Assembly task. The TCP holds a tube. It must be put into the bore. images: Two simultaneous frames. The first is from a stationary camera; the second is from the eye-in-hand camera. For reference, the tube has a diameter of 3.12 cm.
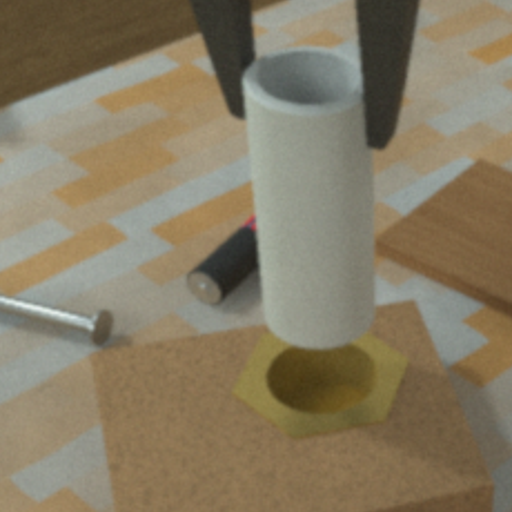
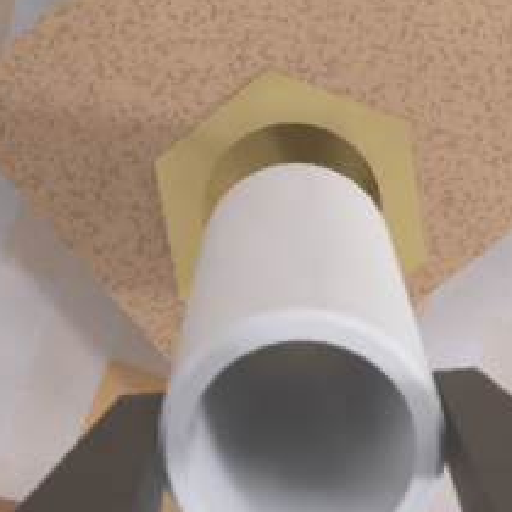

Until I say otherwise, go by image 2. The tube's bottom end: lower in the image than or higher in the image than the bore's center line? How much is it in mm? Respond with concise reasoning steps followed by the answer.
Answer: Tip at x=296, y=255, bore at x=291, y=211
Gap along the axis ≈ 24.1 mm
Pushed straight in, it lands at x=292, y=218
Its miss has a component of 7.4 px toward the bottom of the picture
Scale that way ≈ 5.3 px/mm
Offset = 7.4 / 5.3 = 1.4 mm
Final answer: lower, 1.4 mm
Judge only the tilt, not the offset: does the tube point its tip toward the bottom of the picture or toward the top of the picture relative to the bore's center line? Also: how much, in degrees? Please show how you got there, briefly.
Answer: Tip at x=296, y=255
50 mm back along its center line: x=299, y=360
If it were straight, that would be at x=307, y=366
The difference has a component of 5.8 px toward the top of the picture
At about 7.37 px/mm, that's 5.8 / 7.37 = 0.8 mm
Its rear end leans asin(0.8 / 50) = 1° that way, so its tip points toward the bottom of the picture
Final answer: down, 1°
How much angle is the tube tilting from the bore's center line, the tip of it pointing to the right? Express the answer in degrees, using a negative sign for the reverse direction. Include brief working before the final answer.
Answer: Tip at x=296, y=255
50 mm back along its center line: x=299, y=360
If it were straight, that would be at x=307, y=366
The difference has a component of 8.2 px to the left
At about 7.82 px/mm, that's 8.2 / 7.82 = 1.0 mm
Its rear end leans asin(1.0 / 50) = 1° that way, so its tip points to the right
Final answer: 1
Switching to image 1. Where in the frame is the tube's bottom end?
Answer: x=320, y=311
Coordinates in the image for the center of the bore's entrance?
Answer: x=322, y=375
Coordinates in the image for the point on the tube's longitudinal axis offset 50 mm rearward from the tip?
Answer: x=313, y=170
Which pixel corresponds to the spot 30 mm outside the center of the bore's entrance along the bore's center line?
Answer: x=317, y=299
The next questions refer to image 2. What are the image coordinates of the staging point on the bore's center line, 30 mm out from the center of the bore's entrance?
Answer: x=296, y=257
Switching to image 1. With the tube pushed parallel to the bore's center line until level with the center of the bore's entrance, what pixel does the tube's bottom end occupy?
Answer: x=324, y=372
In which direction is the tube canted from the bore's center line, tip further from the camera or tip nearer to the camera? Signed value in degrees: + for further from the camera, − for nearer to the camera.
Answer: 1
